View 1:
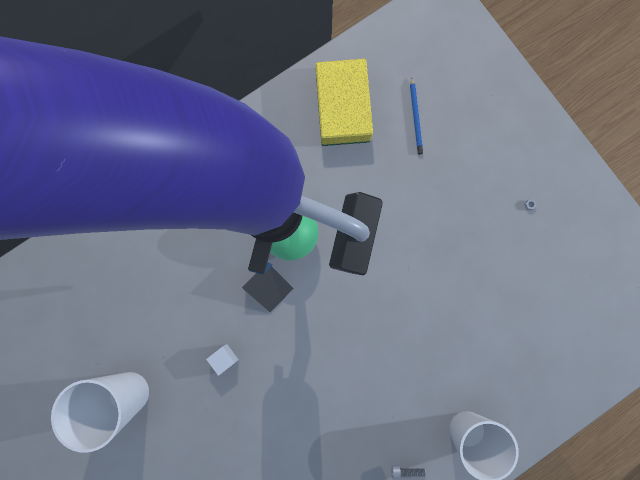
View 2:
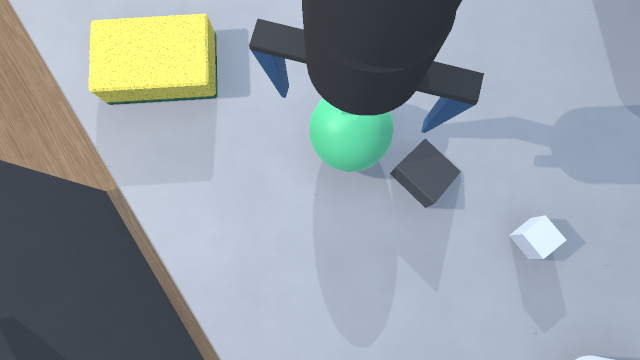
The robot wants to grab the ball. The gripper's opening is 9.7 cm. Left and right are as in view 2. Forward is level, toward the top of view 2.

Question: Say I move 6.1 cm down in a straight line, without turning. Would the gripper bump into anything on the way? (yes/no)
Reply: no
